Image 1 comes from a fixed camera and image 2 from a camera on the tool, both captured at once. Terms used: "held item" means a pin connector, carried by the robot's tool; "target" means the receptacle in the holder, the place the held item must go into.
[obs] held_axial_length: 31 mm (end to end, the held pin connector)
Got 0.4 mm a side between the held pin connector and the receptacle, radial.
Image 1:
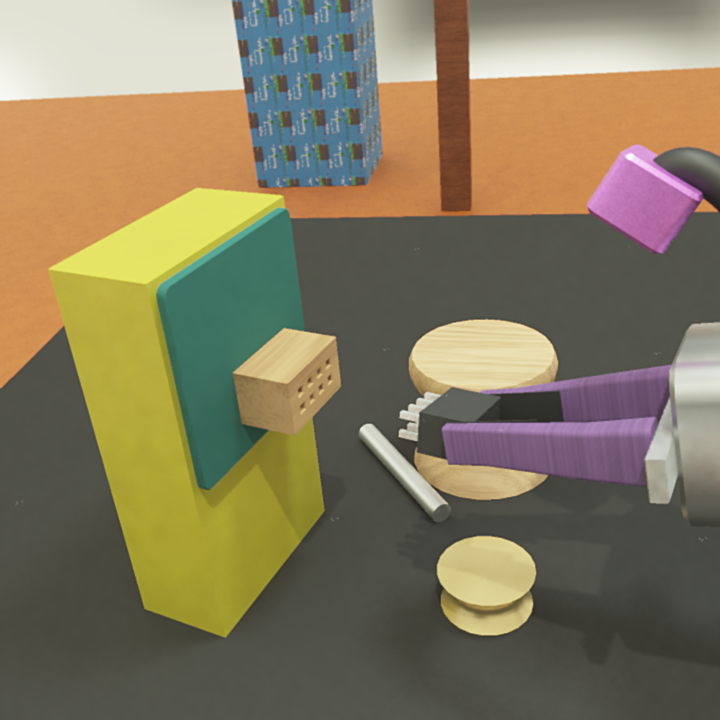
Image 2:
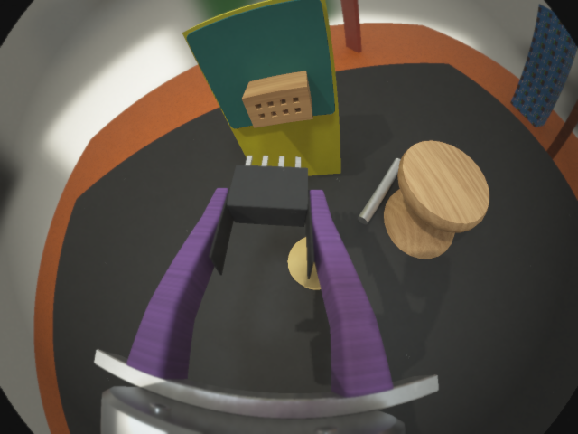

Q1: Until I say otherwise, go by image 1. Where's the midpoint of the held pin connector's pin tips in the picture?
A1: x=413, y=413

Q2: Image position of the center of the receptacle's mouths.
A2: x=315, y=385

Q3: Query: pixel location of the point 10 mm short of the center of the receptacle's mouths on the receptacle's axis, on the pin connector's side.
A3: x=336, y=389

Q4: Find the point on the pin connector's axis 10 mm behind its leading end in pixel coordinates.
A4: x=436, y=418

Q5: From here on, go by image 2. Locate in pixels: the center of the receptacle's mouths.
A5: x=278, y=108

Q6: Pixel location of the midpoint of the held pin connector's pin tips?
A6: x=274, y=162

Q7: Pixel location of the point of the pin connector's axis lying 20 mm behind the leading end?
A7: x=270, y=195

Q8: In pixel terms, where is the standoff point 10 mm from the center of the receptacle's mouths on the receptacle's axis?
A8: x=277, y=116

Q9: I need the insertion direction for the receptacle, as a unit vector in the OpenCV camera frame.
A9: [0.04, -0.88, 0.47]

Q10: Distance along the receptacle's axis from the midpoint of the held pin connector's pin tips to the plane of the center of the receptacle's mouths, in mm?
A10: 45 mm

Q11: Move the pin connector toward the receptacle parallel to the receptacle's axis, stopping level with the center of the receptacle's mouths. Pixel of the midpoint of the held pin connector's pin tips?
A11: x=280, y=114

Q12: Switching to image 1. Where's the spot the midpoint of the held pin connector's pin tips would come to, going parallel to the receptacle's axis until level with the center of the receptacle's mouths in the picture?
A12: x=317, y=394

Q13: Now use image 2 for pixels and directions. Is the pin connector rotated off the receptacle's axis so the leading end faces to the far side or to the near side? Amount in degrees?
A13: 1° to the near side

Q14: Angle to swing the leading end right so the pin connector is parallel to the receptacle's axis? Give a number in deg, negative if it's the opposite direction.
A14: -1

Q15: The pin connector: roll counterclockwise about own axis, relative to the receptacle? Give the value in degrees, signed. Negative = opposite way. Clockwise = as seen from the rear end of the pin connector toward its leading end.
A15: -13

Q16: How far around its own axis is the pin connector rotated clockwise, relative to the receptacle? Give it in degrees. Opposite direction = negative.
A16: +13

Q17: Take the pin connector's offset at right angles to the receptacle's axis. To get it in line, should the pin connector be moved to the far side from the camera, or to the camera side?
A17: To the camera side, 5 mm.

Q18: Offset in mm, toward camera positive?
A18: -5 mm
